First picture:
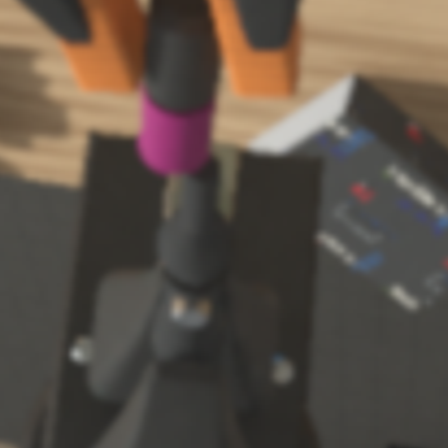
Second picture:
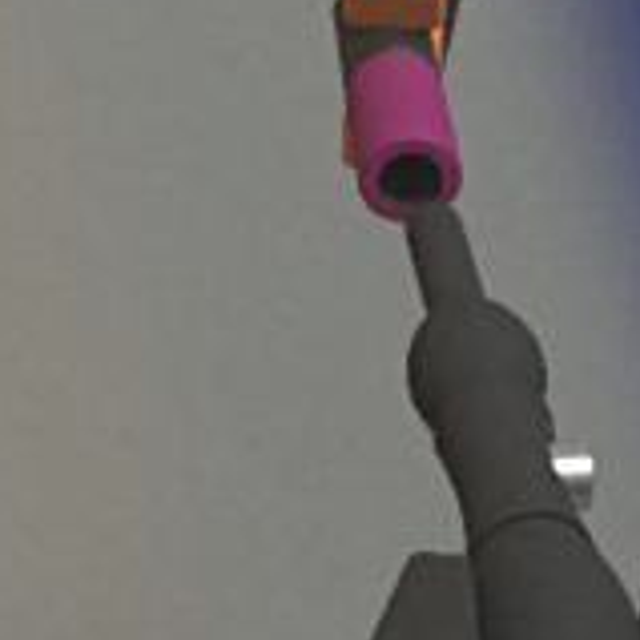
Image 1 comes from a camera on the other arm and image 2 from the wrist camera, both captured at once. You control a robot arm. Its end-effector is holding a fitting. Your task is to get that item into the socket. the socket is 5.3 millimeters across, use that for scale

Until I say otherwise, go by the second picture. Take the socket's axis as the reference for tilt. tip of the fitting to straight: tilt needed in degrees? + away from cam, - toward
+2°

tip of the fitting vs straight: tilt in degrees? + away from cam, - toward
-2°

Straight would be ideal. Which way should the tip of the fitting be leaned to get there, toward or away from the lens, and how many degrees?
Away from the lens, 2°

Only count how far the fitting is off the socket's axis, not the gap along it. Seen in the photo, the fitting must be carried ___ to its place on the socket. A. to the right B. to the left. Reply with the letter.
B

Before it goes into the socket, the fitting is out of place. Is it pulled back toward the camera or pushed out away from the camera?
Pushed out

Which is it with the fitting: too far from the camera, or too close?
Too far from the camera, 3.8 mm.

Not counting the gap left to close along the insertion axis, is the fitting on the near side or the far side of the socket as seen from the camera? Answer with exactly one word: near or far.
far

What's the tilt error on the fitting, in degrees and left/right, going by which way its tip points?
3° left
